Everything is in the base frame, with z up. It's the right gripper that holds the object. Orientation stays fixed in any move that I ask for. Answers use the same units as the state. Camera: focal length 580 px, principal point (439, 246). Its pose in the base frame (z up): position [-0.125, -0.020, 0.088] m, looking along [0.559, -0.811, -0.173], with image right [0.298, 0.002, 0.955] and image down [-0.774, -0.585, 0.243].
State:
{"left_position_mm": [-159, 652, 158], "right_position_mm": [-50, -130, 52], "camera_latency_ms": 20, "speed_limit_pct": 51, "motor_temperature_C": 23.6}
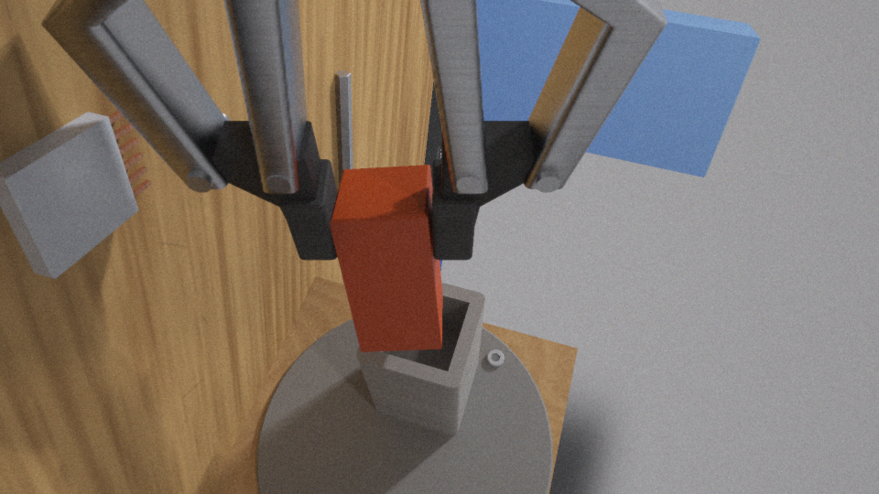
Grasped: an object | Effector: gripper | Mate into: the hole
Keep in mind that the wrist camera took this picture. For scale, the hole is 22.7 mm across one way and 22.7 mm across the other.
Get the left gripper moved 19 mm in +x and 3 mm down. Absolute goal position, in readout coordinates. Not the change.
[-140, 652, 155]
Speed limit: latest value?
51%
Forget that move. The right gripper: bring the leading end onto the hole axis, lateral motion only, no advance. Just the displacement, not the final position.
[6, 0, 3]
